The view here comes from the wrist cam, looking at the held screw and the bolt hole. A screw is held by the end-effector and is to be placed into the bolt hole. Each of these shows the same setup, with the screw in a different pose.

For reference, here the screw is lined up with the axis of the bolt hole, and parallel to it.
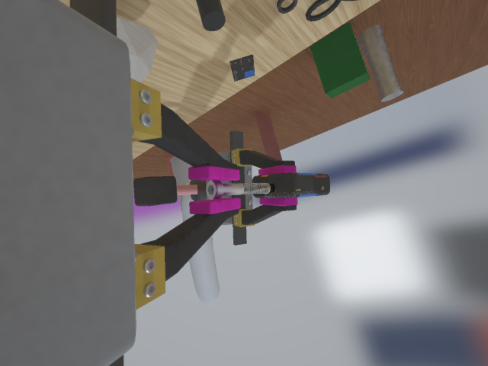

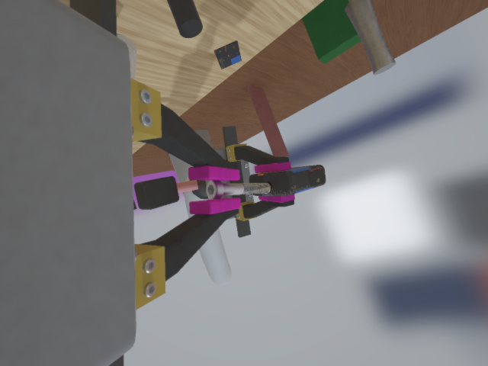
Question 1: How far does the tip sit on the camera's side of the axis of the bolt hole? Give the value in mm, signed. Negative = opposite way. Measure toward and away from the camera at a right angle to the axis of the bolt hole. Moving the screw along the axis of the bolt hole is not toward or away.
4.8
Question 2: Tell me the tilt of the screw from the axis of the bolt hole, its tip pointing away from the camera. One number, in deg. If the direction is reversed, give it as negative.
2
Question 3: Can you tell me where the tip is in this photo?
[267, 188]
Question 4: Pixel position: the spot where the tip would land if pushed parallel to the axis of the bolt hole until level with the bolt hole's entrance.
[272, 186]
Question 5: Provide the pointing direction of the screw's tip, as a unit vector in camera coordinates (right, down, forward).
[0.74, -0.01, 0.68]

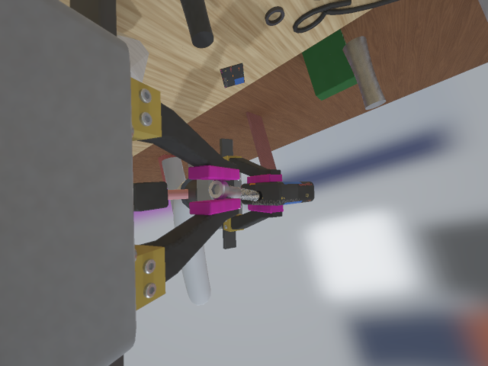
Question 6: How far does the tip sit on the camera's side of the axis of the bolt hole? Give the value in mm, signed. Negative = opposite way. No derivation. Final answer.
2.7
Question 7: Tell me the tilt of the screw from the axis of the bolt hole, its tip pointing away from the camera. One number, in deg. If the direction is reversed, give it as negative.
16
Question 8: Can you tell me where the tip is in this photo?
[255, 195]
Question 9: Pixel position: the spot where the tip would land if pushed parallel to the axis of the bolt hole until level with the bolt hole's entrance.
[260, 195]
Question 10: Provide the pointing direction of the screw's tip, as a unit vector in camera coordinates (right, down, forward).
[0.50, 0.12, 0.86]

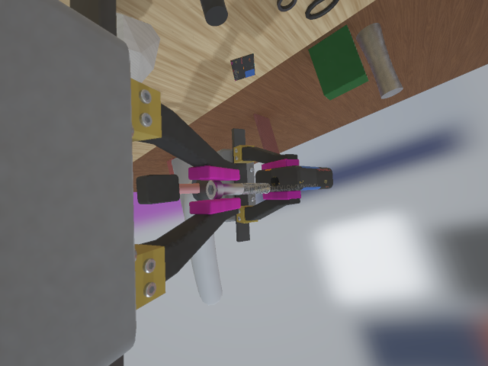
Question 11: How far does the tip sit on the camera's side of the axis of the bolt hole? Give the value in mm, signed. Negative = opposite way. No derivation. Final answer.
-1.3
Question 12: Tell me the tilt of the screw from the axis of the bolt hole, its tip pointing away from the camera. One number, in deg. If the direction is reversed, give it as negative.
0
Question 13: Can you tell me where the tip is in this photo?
[267, 188]
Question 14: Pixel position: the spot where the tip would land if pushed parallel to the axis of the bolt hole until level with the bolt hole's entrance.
[273, 187]
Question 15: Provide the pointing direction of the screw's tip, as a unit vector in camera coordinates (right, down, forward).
[0.74, -0.01, 0.68]

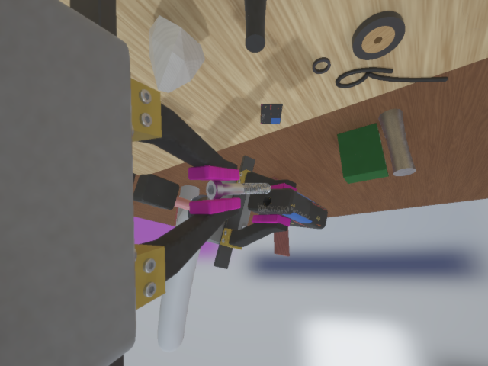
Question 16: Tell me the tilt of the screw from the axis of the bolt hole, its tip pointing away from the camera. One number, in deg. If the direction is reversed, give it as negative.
9
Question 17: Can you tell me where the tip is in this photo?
[267, 188]
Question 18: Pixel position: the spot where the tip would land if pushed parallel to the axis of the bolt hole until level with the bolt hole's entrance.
[270, 190]
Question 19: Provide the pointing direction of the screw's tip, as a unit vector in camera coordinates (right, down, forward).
[0.74, -0.01, 0.68]

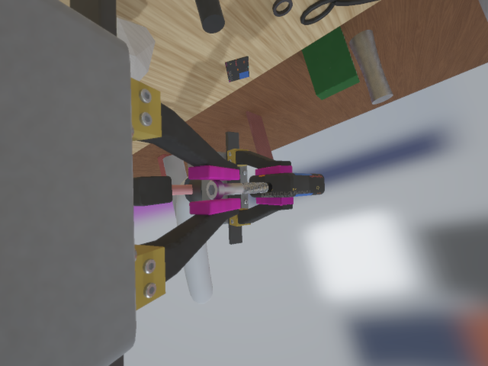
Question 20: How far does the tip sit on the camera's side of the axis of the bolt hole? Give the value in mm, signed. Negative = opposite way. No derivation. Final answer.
2.0
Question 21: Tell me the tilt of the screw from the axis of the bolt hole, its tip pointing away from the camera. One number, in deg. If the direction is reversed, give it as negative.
1
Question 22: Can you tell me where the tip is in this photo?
[264, 187]
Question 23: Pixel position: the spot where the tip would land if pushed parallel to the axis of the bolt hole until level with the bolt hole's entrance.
[270, 187]
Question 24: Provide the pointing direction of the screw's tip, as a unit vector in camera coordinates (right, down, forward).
[0.70, -0.02, 0.72]

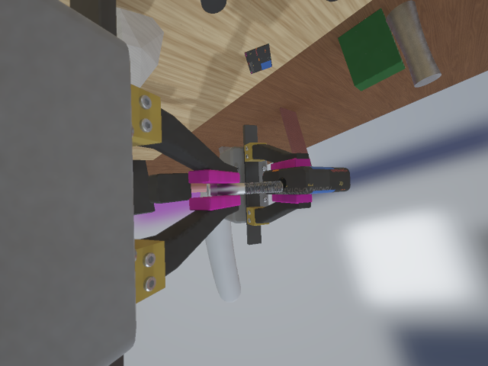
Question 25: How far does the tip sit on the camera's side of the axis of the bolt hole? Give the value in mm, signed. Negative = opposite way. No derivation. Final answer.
0.2
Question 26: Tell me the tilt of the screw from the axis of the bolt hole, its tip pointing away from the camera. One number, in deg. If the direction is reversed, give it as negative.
-20
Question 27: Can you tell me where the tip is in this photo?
[280, 186]
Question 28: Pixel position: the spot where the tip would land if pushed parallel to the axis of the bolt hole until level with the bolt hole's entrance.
[282, 186]
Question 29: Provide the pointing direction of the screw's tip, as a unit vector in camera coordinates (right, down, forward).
[0.96, -0.04, 0.28]

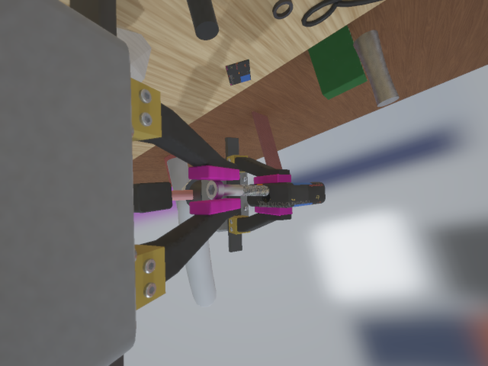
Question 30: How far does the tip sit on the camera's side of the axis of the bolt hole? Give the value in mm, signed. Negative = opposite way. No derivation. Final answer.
0.5
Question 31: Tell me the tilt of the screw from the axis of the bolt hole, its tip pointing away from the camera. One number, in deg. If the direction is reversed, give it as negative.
2
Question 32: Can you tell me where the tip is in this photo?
[265, 190]
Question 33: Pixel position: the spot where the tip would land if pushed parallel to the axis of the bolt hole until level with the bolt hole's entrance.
[266, 190]
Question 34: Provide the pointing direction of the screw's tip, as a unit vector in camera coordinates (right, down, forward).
[0.71, 0.04, 0.71]
